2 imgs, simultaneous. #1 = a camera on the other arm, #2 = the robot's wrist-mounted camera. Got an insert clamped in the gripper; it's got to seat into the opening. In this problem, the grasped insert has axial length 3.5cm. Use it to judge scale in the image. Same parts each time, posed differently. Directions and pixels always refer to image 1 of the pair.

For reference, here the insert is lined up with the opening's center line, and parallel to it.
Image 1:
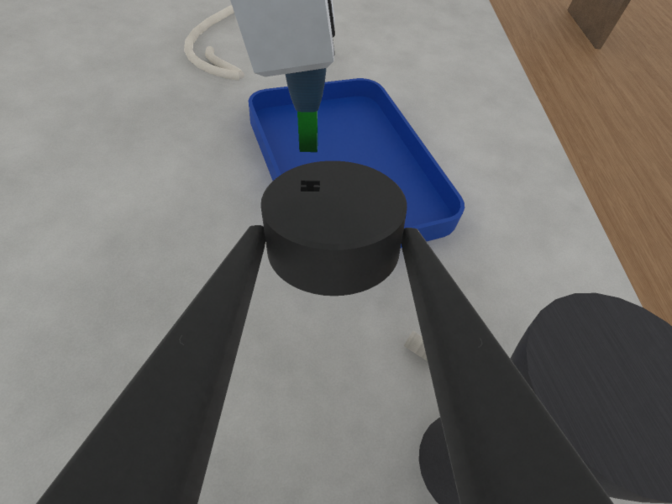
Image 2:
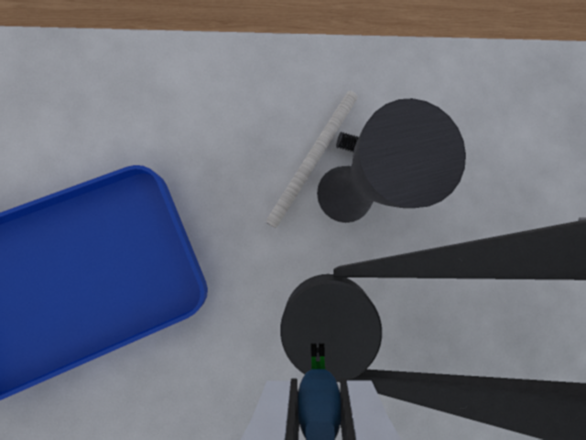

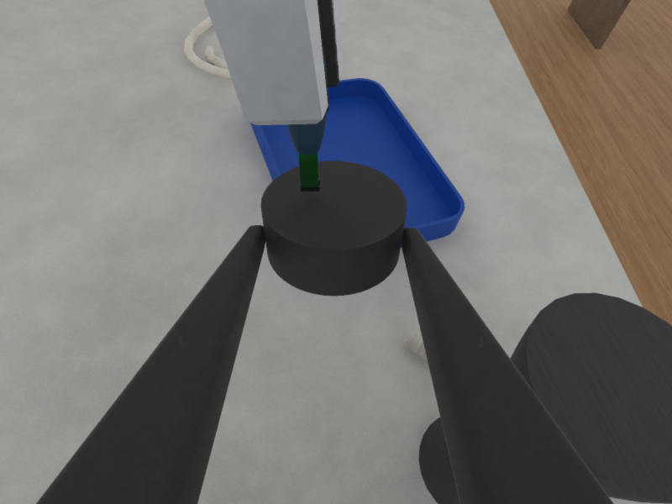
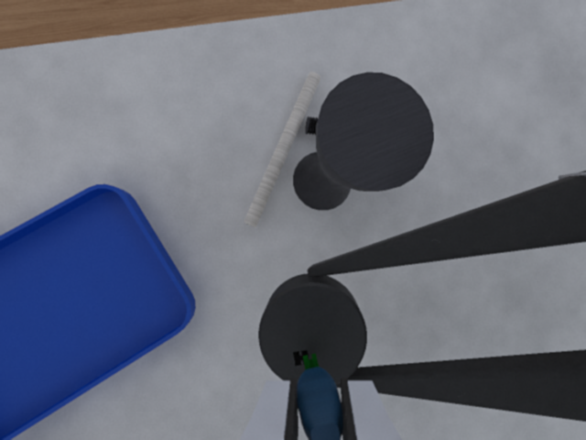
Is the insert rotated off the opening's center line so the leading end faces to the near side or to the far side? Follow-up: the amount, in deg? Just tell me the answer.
5° to the far side
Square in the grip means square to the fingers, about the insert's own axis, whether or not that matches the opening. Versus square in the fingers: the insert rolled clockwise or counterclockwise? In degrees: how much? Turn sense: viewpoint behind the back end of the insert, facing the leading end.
10° counterclockwise
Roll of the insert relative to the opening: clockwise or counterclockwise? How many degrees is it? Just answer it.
2° counterclockwise
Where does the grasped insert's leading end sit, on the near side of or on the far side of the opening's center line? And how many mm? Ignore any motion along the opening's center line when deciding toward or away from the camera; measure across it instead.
3.1 mm to the near side

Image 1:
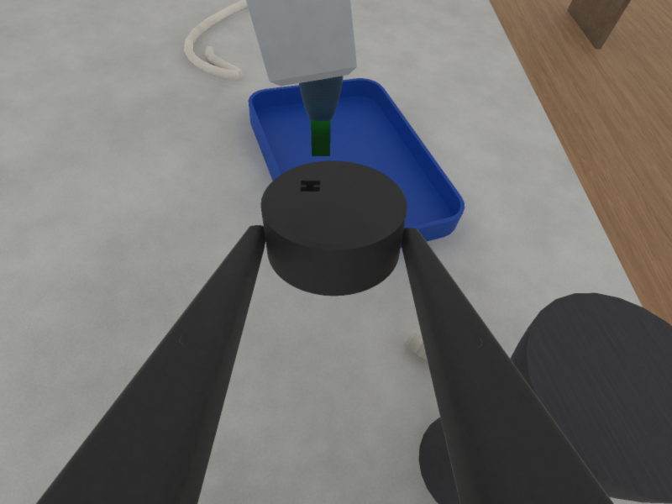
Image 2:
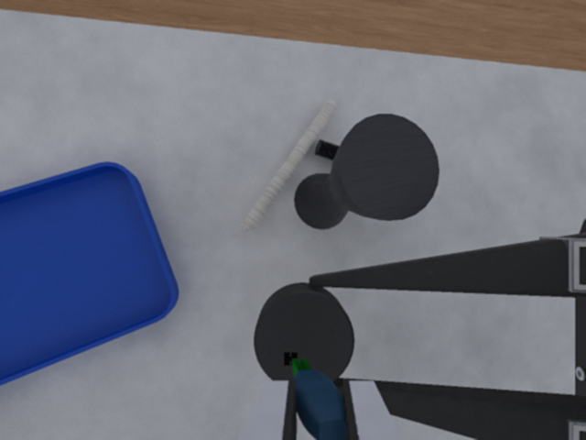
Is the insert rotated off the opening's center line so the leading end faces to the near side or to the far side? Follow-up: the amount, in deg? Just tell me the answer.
10° to the far side
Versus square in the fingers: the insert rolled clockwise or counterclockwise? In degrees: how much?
1° clockwise
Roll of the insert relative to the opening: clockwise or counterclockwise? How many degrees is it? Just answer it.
2° counterclockwise
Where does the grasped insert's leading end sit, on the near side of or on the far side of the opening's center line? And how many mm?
2.6 mm to the near side

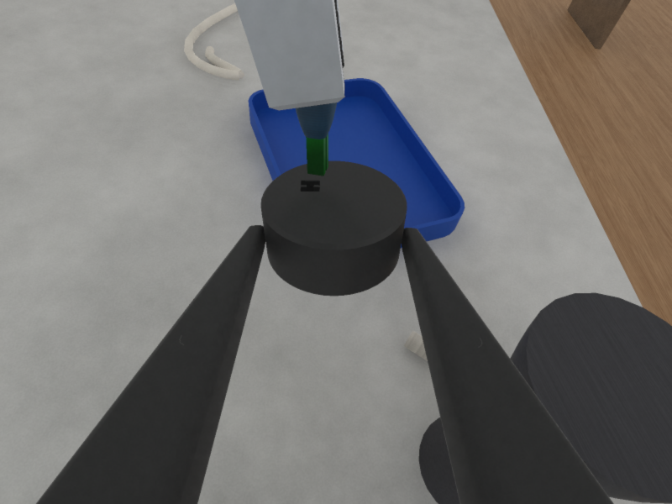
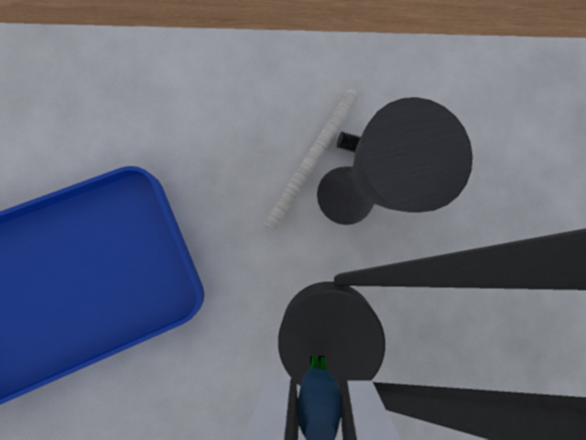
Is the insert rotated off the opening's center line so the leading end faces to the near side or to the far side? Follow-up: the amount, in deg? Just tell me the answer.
0°
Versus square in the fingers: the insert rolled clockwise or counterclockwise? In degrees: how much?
13° clockwise
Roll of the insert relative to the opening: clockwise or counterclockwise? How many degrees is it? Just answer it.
13° clockwise
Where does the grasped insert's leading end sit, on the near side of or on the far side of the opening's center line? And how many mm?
0.3 mm to the near side

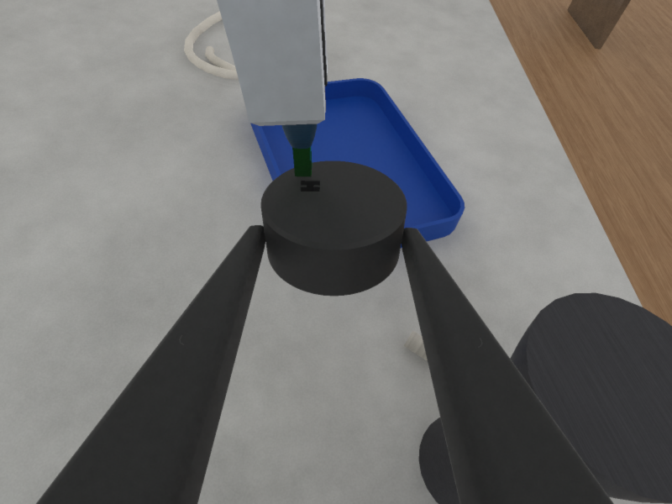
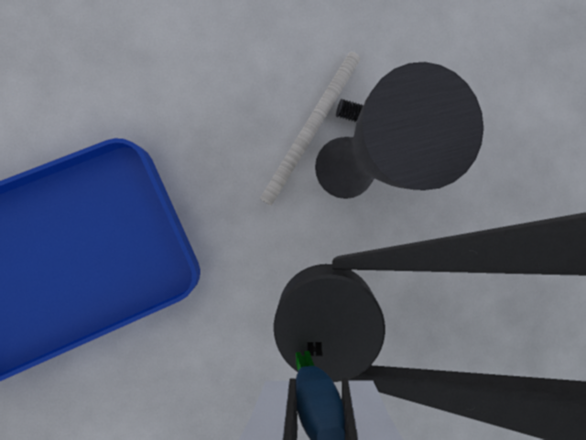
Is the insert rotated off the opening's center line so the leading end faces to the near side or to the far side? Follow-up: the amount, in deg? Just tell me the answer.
12° to the far side
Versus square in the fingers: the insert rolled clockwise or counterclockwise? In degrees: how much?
0°
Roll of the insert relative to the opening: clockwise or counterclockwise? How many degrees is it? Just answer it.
0°
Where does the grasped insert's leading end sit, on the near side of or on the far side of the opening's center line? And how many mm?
4.0 mm to the far side
